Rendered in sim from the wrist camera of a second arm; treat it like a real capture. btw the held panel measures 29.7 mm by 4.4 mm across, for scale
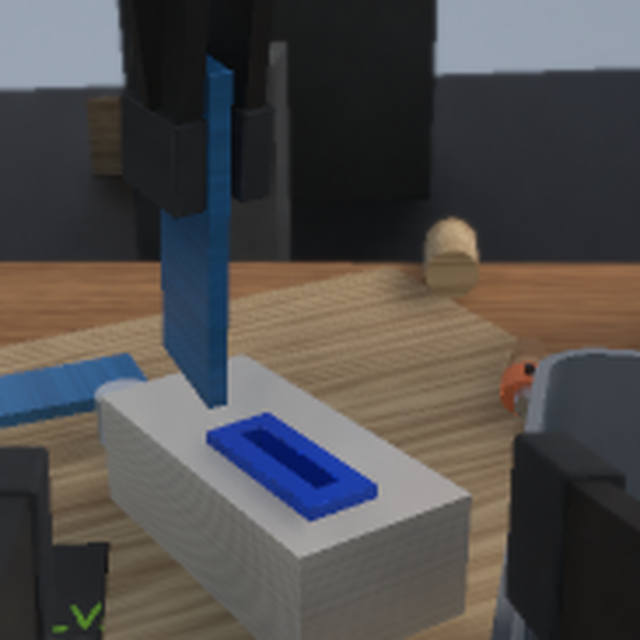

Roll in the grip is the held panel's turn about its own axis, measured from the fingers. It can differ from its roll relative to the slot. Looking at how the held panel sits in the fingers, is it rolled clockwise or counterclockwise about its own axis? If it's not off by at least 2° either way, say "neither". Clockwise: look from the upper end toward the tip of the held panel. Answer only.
clockwise
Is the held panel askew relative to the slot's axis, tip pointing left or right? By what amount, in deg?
left, 3°
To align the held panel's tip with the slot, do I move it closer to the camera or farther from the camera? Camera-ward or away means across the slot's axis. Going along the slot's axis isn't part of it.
closer
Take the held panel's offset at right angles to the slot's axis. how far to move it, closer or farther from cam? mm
closer, 8.7 mm
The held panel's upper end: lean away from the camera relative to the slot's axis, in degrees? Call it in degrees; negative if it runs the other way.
-6
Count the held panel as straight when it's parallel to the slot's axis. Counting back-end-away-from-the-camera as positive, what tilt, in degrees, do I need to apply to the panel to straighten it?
6 degrees
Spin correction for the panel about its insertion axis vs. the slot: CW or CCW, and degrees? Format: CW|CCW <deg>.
CCW 9
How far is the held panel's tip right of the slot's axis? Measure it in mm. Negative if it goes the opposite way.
-20.4
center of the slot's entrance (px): [287, 455]
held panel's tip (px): [193, 375]
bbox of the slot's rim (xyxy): [239, 426, 339, 488]
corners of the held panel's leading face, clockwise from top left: [162, 346], [180, 343], [227, 405], [208, 409]
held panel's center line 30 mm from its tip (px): [193, 253]
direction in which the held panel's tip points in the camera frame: [0.03, 0.83, 0.55]
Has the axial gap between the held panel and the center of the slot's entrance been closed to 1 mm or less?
no
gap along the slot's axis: 17.0 mm
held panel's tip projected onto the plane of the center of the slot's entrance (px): [197, 441]
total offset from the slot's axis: 22.2 mm
